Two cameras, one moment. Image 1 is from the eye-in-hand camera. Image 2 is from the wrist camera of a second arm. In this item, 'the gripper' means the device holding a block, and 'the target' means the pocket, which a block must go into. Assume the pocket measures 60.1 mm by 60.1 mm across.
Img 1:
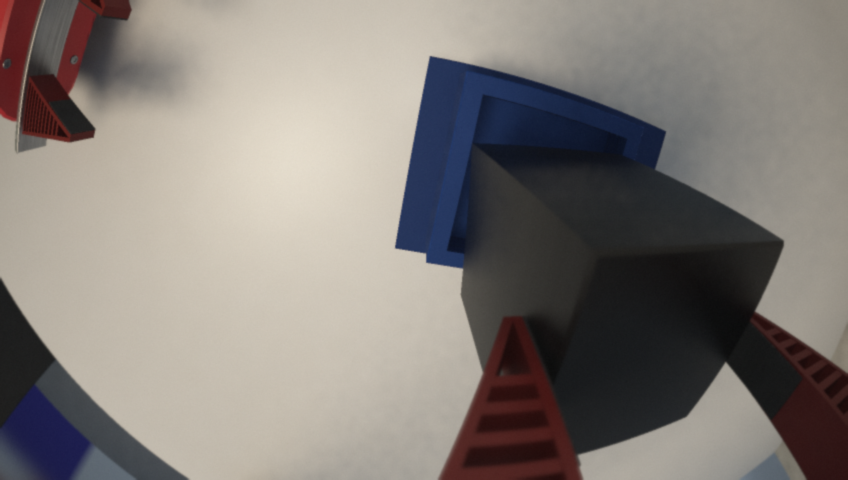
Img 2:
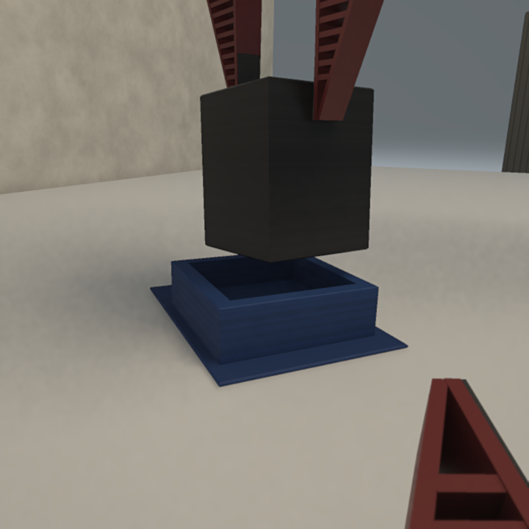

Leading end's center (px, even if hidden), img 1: (542, 224)
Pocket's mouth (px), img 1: (540, 193)
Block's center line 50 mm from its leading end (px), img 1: (618, 311)
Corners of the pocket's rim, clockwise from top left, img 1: (482, 94), (627, 138), (579, 272), (446, 251)
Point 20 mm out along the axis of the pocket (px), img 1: (560, 212)
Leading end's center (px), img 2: (284, 247)
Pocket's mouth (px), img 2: (267, 272)
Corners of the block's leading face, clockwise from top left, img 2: (207, 246), (294, 236), (366, 249), (270, 263)
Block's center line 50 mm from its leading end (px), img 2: (284, 138)
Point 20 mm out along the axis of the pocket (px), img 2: (268, 231)
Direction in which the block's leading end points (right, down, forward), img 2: [0.01, 0.98, 0.20]
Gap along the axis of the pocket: 0.0116 m
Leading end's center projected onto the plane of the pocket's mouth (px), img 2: (283, 271)
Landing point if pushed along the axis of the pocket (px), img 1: (532, 213)
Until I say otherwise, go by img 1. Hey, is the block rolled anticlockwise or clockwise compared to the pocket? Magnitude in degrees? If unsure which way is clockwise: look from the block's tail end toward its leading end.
Anticlockwise, 10 degrees
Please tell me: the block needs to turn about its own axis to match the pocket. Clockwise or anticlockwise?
Clockwise
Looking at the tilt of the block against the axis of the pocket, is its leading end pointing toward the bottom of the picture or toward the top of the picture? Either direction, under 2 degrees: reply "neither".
neither
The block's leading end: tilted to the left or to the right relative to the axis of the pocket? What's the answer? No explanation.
Left
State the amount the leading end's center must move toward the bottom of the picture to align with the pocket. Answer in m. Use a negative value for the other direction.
-0.0080
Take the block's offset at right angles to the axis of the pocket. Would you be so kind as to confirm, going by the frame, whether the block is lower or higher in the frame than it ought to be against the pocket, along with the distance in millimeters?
Lower, 8.0 mm
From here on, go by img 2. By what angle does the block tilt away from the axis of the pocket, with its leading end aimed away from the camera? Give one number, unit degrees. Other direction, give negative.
-4
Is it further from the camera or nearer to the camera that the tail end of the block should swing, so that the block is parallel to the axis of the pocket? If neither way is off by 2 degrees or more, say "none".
Nearer
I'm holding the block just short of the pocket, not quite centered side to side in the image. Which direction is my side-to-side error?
Rightward.
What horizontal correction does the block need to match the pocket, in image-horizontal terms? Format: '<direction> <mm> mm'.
left 7.8 mm
